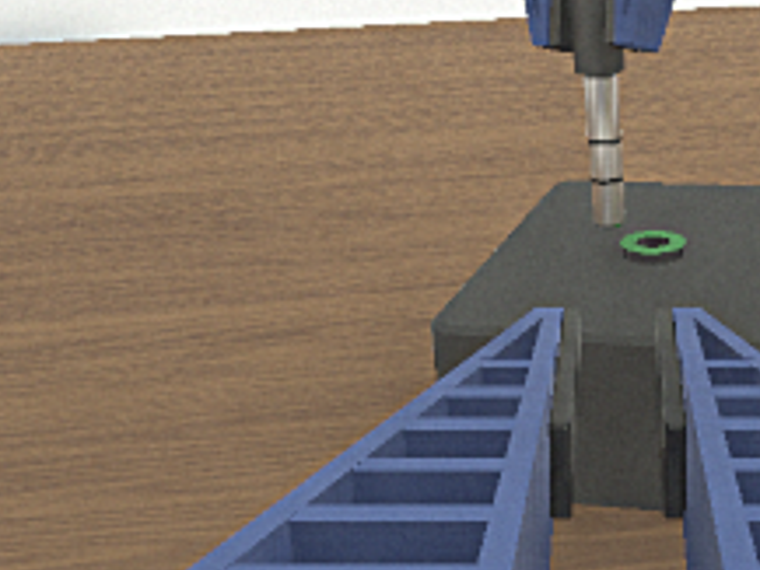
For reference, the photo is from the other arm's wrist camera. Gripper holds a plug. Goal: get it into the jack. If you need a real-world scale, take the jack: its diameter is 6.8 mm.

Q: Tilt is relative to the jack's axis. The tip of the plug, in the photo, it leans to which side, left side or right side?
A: right

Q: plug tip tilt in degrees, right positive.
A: 1.9

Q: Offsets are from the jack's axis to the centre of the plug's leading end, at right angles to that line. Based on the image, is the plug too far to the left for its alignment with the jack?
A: Yes

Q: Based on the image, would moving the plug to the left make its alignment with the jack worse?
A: Yes
